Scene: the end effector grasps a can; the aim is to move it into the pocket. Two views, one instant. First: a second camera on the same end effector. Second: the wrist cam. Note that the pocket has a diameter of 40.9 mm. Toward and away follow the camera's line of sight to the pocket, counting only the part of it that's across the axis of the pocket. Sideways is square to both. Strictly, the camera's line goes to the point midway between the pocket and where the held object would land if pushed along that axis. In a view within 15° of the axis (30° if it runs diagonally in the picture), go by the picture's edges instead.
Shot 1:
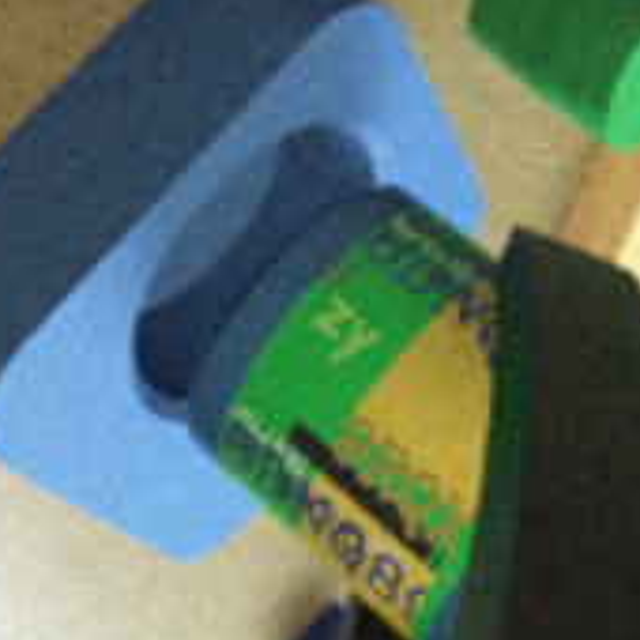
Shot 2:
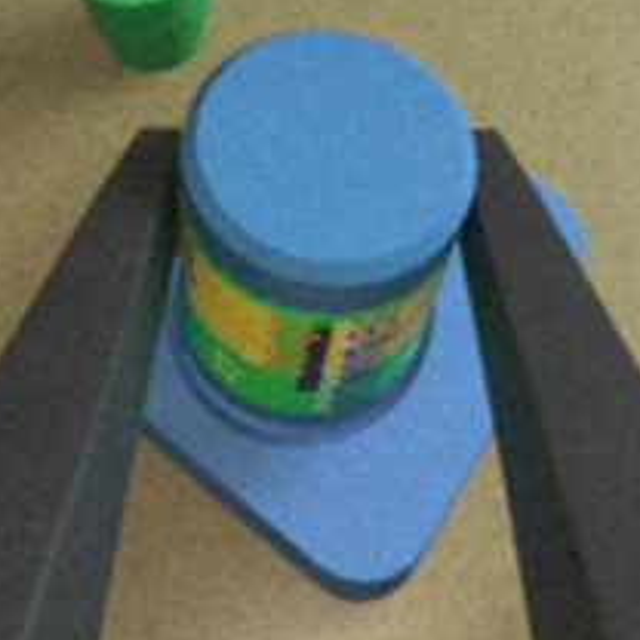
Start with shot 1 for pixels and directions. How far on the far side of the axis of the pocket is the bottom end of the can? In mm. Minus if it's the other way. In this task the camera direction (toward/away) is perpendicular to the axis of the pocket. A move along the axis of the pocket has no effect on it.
-3
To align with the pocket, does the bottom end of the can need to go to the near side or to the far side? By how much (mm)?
Far side, 3 mm
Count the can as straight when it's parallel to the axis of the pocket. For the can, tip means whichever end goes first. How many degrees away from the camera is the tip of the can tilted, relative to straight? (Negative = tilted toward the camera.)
-9°
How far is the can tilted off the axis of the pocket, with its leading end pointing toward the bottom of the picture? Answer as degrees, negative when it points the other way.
-1
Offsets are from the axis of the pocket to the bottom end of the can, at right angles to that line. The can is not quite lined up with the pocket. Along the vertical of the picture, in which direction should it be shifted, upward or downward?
Upward
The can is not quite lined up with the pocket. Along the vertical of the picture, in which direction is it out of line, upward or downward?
Downward
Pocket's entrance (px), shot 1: (273, 272)
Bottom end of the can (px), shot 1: (295, 306)
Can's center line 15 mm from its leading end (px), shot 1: (386, 382)
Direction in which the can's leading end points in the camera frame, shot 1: [-0.77, -0.53, 0.35]
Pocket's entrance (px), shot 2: (299, 298)
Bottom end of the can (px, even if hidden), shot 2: (299, 303)
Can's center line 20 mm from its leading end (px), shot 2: (311, 240)
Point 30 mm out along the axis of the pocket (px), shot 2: (297, 227)
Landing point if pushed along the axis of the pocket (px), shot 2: (299, 318)
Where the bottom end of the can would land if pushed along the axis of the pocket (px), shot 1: (257, 275)
